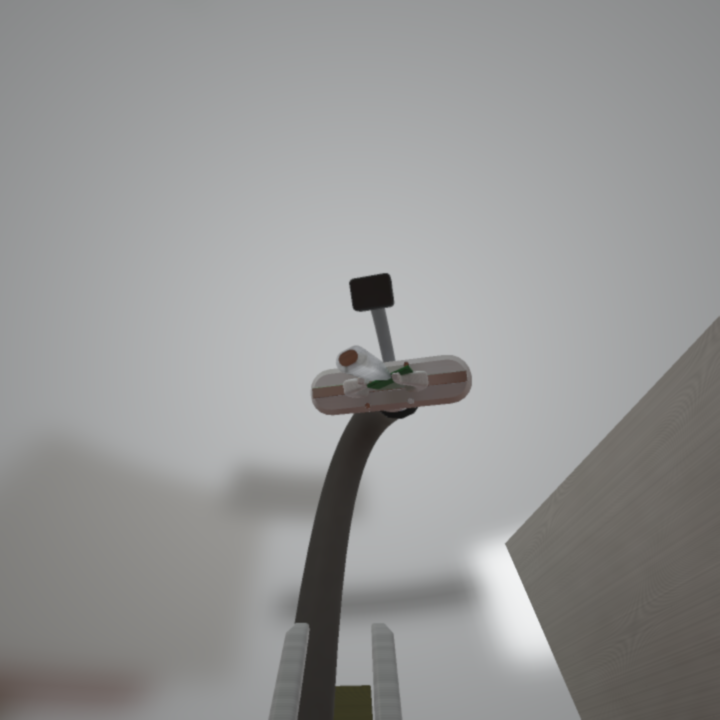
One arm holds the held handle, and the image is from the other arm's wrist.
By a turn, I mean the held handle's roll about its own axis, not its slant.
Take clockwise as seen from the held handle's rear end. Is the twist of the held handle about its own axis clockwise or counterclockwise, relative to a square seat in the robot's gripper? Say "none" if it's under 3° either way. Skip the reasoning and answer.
Clockwise
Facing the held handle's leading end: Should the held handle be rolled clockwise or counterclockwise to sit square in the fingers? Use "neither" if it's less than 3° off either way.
Clockwise
